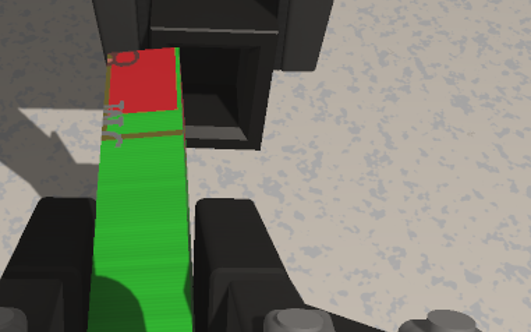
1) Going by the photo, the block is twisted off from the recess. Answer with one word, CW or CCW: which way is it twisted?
CCW
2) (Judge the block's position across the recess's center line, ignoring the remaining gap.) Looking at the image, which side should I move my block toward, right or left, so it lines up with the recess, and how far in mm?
Right, 13.1 mm
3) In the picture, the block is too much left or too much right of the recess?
Too much left
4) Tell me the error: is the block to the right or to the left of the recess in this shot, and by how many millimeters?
To the left, 13.1 millimeters
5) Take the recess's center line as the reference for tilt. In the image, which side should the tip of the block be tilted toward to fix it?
Right
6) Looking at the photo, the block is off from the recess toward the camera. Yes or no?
Yes
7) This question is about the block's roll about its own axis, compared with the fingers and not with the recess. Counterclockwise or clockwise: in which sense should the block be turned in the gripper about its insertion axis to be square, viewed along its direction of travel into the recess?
Clockwise
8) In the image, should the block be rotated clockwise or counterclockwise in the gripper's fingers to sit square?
clockwise
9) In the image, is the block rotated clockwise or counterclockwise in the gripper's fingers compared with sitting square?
counterclockwise
